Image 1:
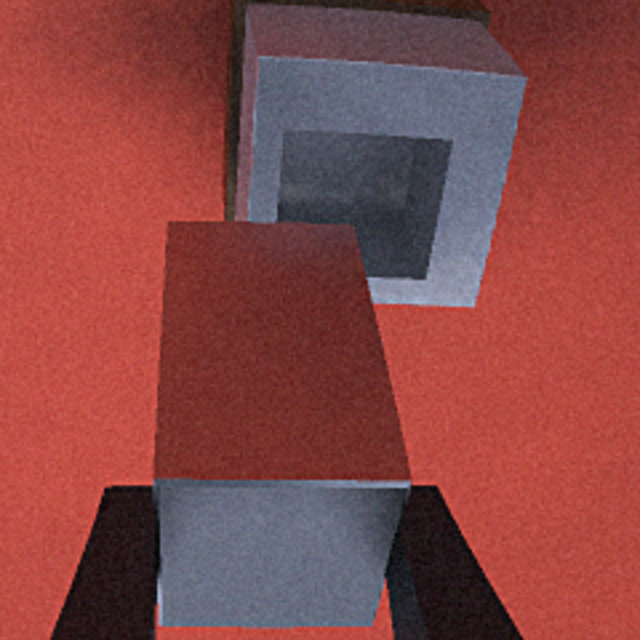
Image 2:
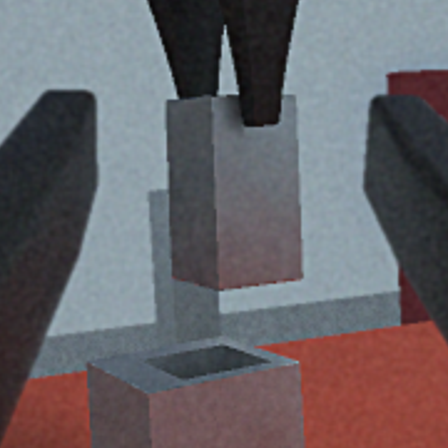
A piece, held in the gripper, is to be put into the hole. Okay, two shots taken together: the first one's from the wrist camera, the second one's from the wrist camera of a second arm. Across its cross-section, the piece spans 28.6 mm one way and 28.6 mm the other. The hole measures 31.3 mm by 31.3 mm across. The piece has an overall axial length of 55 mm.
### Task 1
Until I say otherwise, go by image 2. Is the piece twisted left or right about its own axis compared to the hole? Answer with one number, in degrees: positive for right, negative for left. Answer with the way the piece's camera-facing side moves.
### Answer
+1
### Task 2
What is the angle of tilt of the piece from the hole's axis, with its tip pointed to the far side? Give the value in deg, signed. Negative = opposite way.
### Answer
0
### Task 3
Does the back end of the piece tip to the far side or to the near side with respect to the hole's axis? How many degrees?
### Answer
0°
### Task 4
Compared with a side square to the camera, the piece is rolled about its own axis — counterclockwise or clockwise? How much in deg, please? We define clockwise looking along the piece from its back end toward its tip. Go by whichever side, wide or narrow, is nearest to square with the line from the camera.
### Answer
Counterclockwise, 31°
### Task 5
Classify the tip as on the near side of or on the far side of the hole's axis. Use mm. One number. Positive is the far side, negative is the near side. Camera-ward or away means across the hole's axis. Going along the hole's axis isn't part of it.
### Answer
-18
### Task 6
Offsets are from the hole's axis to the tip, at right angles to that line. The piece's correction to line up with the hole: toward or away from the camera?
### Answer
Away
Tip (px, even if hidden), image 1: [256, 295]
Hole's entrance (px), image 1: [360, 208]
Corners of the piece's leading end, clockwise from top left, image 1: [171, 222], [348, 225], [331, 361], [173, 358]
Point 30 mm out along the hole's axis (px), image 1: [387, 299]
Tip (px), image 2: [236, 279]
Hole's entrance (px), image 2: [204, 361]
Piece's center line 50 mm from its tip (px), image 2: [230, 112]
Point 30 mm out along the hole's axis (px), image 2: [198, 267]
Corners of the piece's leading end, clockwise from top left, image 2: [174, 279], [250, 269], [300, 279], [219, 291]
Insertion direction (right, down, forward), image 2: [0.06, 1.00, 0.00]
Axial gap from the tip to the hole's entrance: 28 mm
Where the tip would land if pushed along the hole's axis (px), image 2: [242, 373]
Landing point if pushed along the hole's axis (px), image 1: [247, 210]
